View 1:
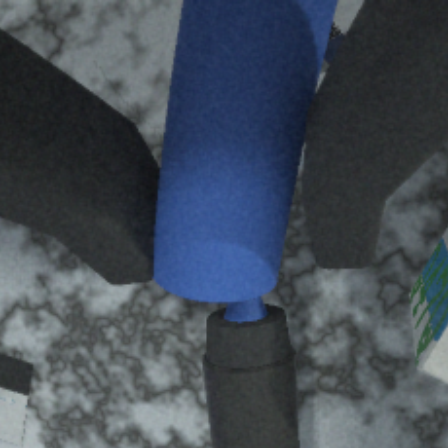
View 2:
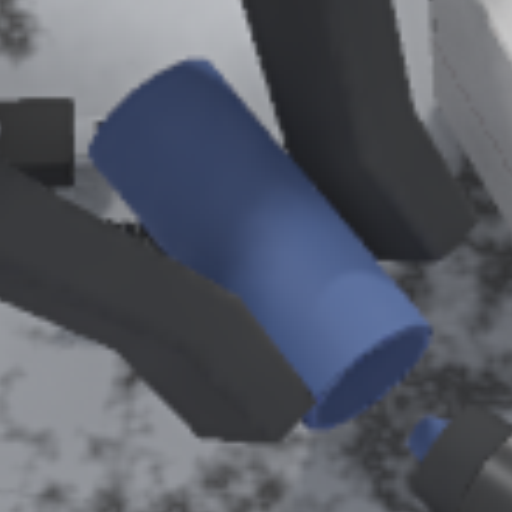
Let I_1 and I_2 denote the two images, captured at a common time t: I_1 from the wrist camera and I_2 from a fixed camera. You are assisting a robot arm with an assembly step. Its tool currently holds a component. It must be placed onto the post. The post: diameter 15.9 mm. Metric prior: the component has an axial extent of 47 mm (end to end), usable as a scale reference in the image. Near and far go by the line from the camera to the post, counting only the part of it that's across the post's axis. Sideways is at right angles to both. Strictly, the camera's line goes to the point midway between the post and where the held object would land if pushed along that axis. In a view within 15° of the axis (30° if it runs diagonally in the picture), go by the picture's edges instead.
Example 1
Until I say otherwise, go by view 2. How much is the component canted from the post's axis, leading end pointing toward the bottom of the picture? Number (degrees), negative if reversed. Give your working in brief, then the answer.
Leading end at (370, 379)
30 mm back along its center line: (230, 207)
If it were straight, that would be at (194, 256)
The difference has a component of 59.9 px toward the top of the picture
At about 7.68 px/mm, that's 59.9 / 7.68 = 7.8 mm
Its tail end leans asin(7.8 / 30) = 15° that way, so its leading end points toward the bottom of the picture
Final answer: 15
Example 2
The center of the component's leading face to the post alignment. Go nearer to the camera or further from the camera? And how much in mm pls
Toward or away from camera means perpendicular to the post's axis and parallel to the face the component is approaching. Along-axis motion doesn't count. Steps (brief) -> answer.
View 2: leading end at (370, 379), post at (419, 431)
View 1: leading end at (215, 274), post at (244, 289)
Let g be the gap along the axis, d the offset away from view 2's camera, and s the offset downward in view 2
s ≈ -1.9 mm
In view 2 it looks 9.0 mm out along the axis: 0.94 g - 0.34 d = 9.0
In view 1 it looks -4.7 mm across the axis (right is positive): 0.59 d - 0.81 s = -4.7
Solving: g = 5.7 mm, d = -10.6 mm
Final answer: 10.6 mm further
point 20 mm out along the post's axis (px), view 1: (239, 181)
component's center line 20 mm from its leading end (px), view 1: (230, 159)
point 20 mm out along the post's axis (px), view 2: (302, 349)
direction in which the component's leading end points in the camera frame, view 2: [0.61, 0.70, -0.38]
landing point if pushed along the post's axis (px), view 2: (404, 403)
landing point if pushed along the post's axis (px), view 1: (217, 307)
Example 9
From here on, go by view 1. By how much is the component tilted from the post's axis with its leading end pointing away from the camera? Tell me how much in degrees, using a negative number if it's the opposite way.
12
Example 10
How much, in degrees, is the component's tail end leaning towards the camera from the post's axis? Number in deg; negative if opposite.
12
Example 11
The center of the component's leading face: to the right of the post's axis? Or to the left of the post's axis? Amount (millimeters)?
4.9 mm left
